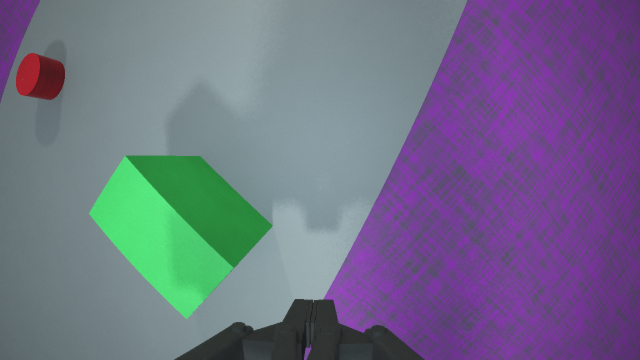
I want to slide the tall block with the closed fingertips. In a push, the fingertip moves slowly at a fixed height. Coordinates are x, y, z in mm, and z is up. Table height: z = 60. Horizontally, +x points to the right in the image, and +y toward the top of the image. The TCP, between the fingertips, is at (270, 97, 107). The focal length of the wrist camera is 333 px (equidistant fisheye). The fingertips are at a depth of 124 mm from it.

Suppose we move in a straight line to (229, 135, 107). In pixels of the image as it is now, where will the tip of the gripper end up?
(207, 216)

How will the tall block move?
It slides, and turns counterclockwise by about 25° (seen from above).

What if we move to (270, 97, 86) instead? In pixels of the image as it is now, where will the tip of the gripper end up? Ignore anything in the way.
(317, 290)

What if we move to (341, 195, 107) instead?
(492, 65)

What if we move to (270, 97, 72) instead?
(318, 279)
